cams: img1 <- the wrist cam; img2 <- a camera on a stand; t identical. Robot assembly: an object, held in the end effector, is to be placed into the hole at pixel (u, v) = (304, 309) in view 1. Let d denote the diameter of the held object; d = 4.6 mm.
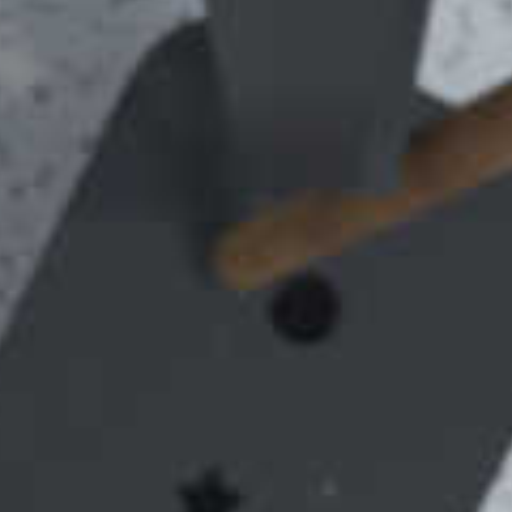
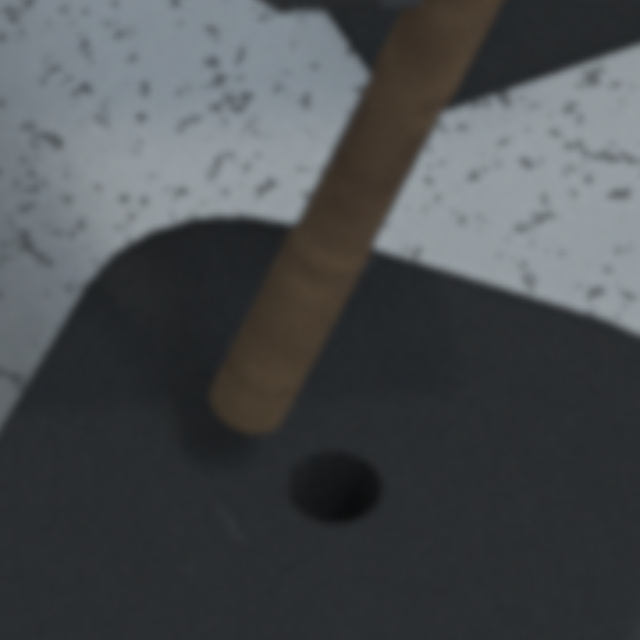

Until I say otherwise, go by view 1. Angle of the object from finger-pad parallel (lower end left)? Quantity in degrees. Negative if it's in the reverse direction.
18
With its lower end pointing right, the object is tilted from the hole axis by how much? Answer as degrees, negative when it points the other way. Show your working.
Lower end at (241, 261)
30 mm back along its center line: (400, 179)
If it were straight, that would be at (256, 184)
The difference has a component of 145.8 px right
At about 15.75 px/mm, that's 145.8 / 15.75 = 9.3 mm
Its top leans asin(9.3 / 30) = 18° that way, so its lower end points left
Answer: -18
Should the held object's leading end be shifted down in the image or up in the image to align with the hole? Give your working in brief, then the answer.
Lower end at (241, 261), hole at (304, 309)
Gap along the axis ≈ 4.3 mm
Pushed straight in, it lands at (239, 270)
Its miss has a component of 39.0 px up in the image
Scale that way ≈ 12.85 px/mm
Offset = 39.0 / 12.85 = 3.0 mm
Answer: Down
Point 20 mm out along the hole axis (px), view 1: (322, 268)
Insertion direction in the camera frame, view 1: [0.00, -0.07, 1.00]
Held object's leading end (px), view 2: (246, 406)
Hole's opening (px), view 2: (334, 487)
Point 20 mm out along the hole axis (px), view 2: (348, 261)
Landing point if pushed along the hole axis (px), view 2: (244, 452)
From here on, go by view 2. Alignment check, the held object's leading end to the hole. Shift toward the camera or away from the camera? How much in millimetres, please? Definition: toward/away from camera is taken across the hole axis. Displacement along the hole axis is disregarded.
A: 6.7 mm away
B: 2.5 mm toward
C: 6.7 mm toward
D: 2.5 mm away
B
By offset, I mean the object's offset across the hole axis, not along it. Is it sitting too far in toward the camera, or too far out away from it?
Too far out away from it
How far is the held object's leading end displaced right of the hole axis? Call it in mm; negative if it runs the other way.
-5.5
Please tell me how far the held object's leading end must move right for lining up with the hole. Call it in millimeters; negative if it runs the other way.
5.5
